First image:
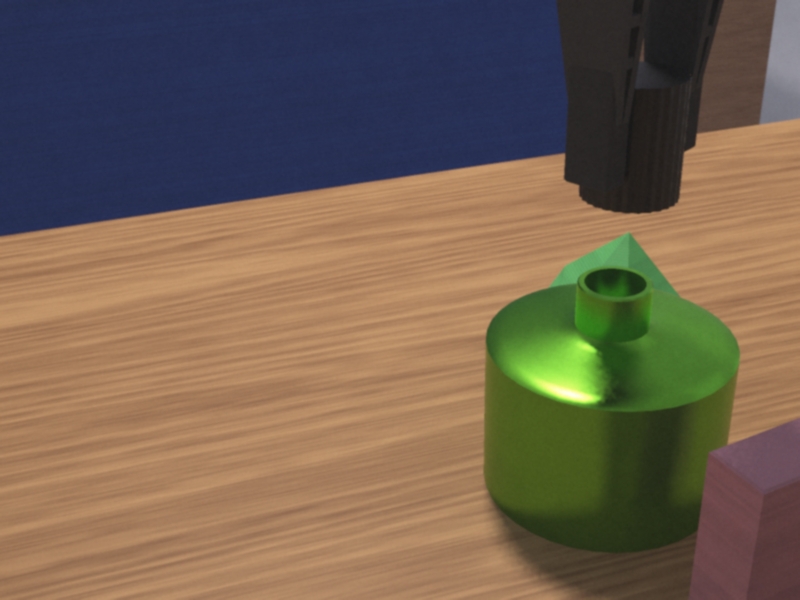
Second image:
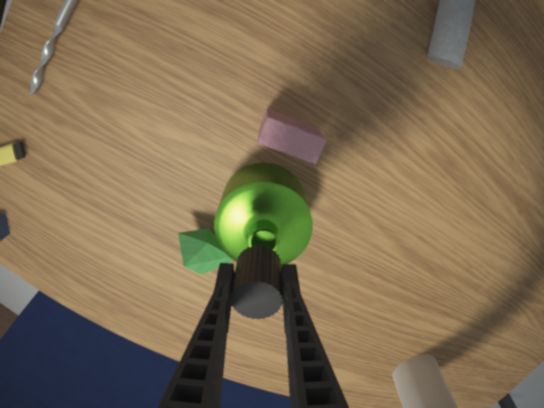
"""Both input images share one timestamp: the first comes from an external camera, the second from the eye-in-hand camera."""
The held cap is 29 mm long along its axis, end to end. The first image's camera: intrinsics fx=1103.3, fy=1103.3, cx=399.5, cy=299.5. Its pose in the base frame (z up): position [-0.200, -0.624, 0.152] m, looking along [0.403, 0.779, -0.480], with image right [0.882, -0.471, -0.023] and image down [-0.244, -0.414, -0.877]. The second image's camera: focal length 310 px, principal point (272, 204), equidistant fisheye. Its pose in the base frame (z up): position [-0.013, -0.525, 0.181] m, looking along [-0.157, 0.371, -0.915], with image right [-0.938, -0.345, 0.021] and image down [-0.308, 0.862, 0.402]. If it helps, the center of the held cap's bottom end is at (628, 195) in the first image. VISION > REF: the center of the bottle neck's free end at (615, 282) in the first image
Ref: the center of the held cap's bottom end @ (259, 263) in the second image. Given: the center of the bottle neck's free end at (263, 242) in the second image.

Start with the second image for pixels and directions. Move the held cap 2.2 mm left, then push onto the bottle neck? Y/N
No. That move goes the wrong way. Move the held cap 2.2 mm right. Then slide it straight on.
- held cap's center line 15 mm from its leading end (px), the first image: (633, 133)
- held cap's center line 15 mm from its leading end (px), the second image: (257, 281)
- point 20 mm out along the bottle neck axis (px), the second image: (263, 261)
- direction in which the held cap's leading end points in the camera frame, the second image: [0.01, -0.42, 0.91]
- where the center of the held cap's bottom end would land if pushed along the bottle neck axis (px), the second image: (259, 241)
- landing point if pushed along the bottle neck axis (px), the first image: (621, 279)
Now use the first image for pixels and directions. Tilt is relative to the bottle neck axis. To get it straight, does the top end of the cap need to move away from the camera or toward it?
Toward
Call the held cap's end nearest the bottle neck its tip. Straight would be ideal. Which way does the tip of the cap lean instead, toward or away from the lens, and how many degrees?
Toward the lens, 2°
